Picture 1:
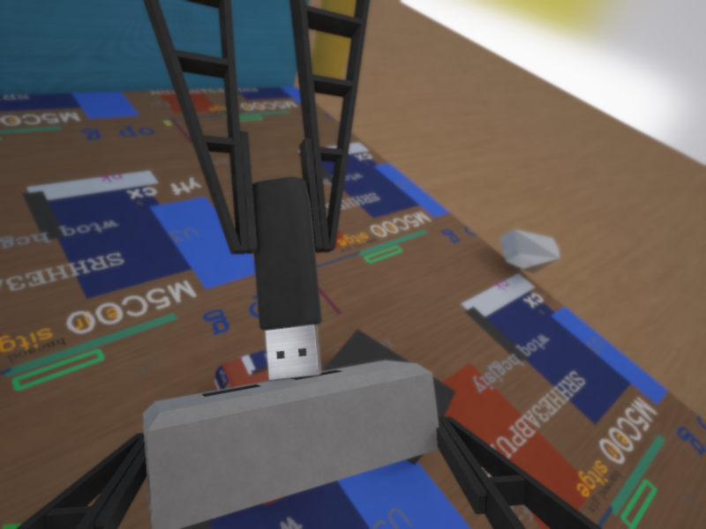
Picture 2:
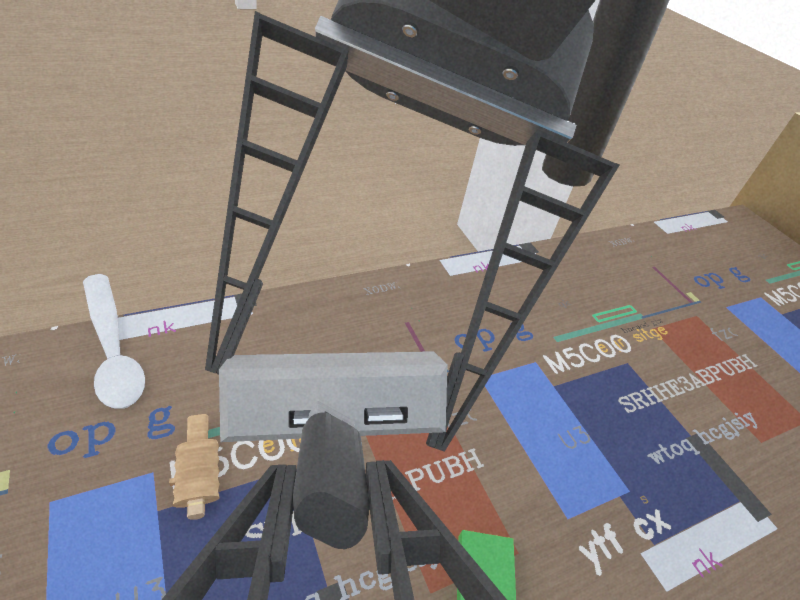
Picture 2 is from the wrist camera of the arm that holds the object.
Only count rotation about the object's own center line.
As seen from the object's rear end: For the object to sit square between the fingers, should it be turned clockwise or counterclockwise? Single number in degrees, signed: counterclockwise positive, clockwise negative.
32
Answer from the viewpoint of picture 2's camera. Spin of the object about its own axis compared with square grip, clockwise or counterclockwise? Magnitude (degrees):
clockwise, 32°
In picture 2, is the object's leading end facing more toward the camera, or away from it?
away
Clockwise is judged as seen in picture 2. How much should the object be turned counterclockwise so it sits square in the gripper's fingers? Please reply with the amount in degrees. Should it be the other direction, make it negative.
32
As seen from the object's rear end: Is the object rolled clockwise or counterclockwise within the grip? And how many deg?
clockwise, 32°
